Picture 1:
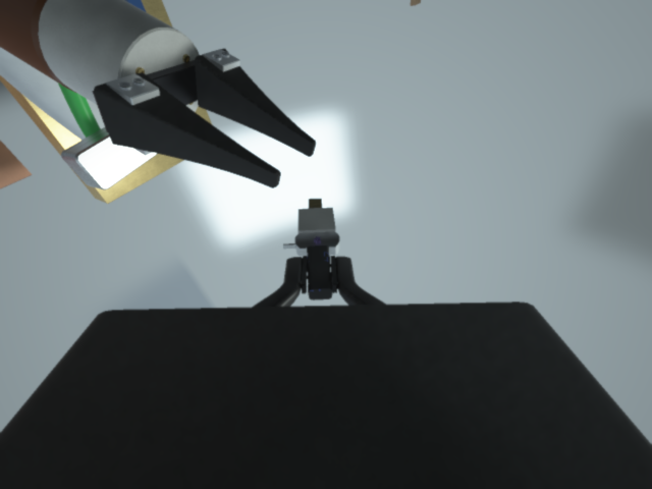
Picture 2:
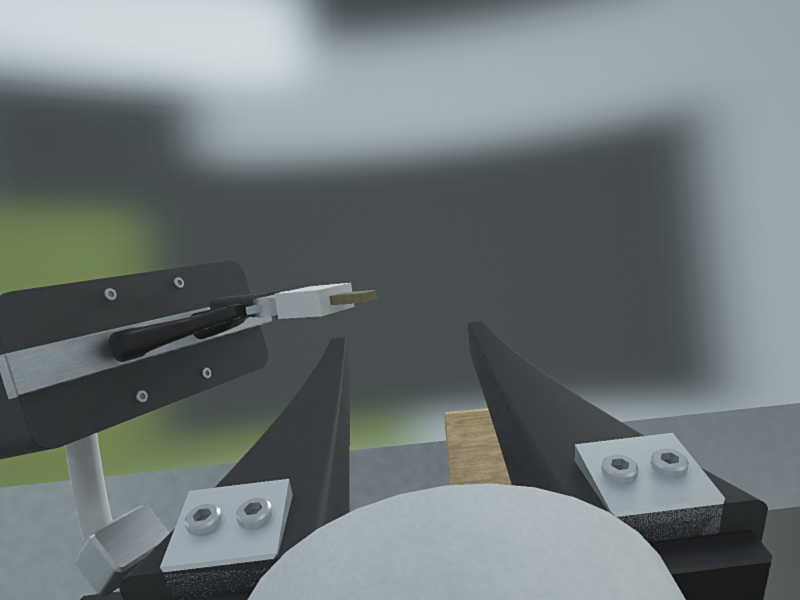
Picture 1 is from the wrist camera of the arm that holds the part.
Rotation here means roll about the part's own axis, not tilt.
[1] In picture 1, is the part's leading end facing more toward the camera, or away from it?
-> Away
